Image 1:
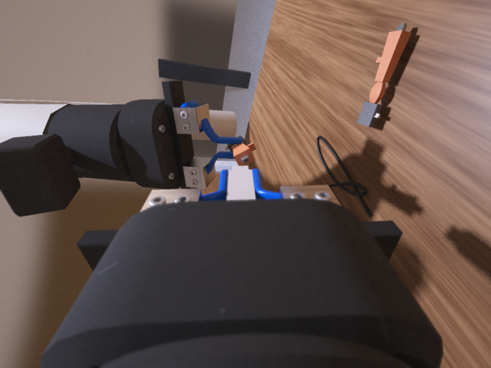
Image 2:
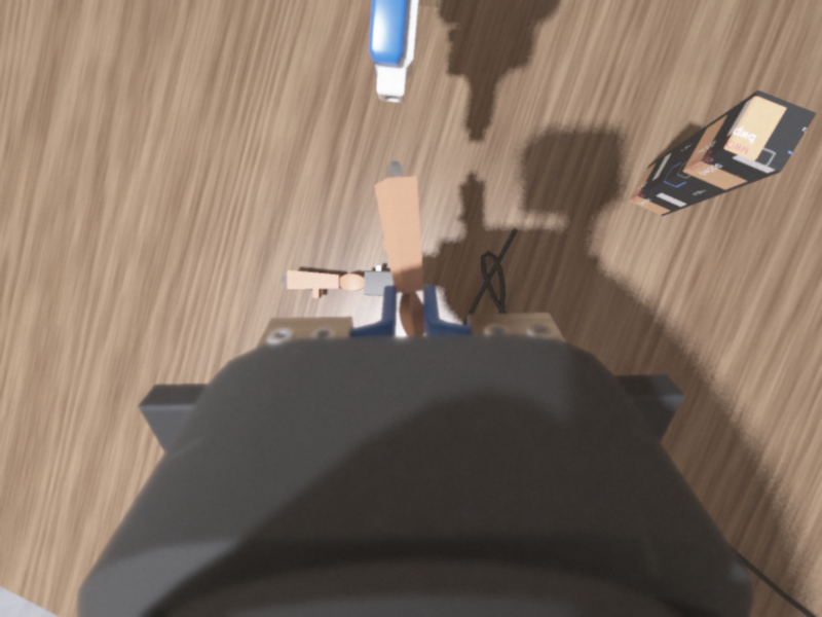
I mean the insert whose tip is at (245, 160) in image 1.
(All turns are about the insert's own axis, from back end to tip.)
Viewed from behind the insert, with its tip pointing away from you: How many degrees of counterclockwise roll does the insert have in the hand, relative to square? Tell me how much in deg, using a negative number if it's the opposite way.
-24.0
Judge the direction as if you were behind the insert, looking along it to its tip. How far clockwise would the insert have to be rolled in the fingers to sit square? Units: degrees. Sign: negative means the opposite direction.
-24.0
